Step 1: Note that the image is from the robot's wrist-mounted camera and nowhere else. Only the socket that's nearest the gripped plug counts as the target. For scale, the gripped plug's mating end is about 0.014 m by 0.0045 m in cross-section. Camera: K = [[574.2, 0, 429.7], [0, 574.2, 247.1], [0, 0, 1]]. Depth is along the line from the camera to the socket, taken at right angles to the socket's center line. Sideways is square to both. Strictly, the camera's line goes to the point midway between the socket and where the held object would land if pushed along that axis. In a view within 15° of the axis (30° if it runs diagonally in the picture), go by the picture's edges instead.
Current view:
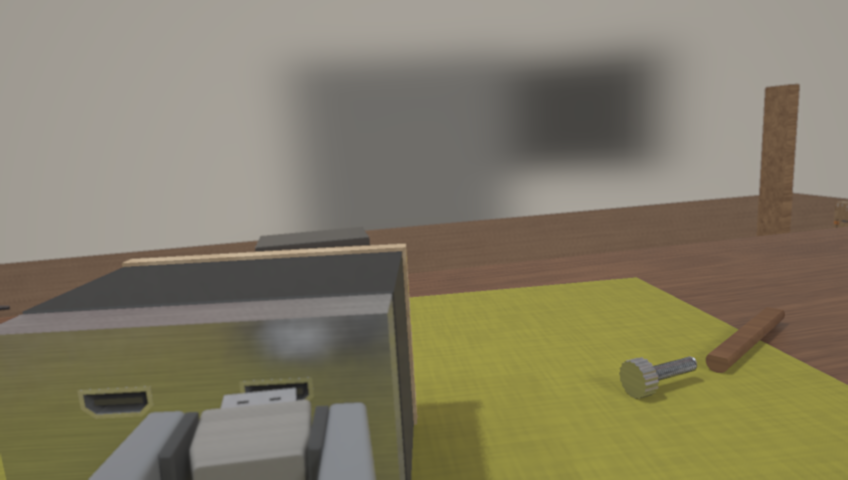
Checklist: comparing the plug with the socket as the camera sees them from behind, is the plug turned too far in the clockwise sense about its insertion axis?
Yes

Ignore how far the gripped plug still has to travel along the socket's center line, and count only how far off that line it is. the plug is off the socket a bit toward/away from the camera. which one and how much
toward, 3.7 mm

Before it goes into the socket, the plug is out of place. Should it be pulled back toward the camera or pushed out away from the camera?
Pushed out

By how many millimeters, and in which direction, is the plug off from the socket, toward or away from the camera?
3.7 mm toward the camera

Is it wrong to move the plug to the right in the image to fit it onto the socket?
No

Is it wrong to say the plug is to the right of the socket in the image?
Yes

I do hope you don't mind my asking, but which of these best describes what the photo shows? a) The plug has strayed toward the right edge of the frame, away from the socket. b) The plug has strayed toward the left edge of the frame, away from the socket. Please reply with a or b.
b

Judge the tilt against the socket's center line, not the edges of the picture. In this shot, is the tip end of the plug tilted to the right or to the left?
It's tilted to the left.

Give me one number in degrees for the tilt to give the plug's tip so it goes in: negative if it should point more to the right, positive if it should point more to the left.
-10.8°

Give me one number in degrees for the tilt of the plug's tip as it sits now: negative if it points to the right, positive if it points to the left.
+10.8°
